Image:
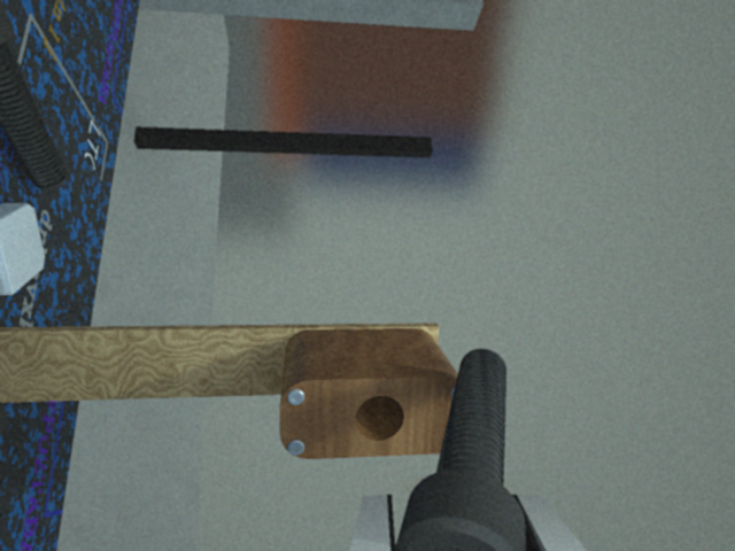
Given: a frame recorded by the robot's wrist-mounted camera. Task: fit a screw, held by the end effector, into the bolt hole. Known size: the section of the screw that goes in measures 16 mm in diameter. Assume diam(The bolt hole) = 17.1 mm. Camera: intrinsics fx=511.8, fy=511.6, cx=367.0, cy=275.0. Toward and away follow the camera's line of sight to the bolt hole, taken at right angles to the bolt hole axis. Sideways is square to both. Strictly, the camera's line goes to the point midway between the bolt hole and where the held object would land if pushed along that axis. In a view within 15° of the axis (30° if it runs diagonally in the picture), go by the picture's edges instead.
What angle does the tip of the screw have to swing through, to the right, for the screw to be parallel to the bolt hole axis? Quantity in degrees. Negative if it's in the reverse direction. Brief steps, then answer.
Tip at [482, 368]
50 mm back along its center line: [471, 458]
If it were straight, that would be at [551, 451]
The difference has a component of 73.3 px to the left
At about 4.03 px/mm, that's 73.3 / 4.03 = 18.2 mm
Its tail end leans asin(18.2 / 50) = 21° that way, so its tip points to the right
So: -21

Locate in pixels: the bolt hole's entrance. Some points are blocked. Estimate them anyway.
[379, 418]

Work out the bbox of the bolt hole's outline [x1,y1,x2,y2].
[355, 395, 404, 440]

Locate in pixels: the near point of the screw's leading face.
[474, 350]

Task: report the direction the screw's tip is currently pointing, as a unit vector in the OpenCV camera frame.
[0.26, -0.28, 0.92]

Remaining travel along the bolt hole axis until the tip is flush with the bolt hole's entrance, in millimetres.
2.9 mm

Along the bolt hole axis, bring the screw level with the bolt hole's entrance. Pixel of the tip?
[480, 365]
